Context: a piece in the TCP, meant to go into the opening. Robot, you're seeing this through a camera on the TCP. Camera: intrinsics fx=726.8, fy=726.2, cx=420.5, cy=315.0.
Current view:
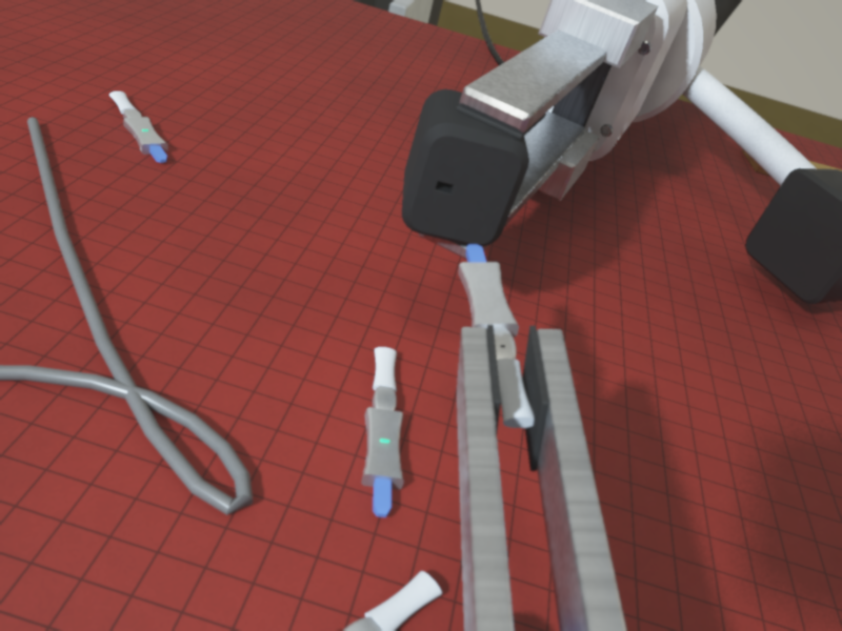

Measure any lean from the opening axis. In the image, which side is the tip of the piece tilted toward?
Left
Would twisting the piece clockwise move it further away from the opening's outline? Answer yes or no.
No
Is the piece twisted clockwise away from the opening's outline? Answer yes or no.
No
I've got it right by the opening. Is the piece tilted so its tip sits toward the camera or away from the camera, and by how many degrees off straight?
Tip toward the camera, 2.3°
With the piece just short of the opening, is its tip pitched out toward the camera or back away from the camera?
Out toward the camera
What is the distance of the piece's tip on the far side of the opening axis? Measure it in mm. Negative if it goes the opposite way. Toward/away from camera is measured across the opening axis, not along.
7.0
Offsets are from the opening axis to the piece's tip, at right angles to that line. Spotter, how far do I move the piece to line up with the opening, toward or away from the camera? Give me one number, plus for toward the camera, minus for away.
+7.0 mm
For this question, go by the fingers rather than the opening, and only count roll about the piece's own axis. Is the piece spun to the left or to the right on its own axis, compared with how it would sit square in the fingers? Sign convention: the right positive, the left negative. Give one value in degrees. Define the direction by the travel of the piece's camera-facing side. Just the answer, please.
3.0
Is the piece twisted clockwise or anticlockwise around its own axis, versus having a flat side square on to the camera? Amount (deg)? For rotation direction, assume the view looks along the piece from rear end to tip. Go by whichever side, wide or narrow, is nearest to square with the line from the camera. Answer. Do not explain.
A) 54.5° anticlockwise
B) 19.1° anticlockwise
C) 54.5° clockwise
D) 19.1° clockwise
D
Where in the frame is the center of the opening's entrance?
(444, 187)
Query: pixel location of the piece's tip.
(472, 246)
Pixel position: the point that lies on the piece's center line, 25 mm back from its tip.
(491, 314)
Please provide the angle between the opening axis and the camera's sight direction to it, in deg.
28.4
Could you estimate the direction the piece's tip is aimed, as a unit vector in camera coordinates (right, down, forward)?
[-0.10, -0.64, 0.76]
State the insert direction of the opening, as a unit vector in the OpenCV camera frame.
[0.01, -0.62, 0.78]
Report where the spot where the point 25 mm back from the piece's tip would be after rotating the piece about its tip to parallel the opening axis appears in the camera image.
(477, 311)
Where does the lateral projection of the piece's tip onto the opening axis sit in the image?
(445, 222)
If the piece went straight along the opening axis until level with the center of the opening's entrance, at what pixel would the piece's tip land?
(470, 211)
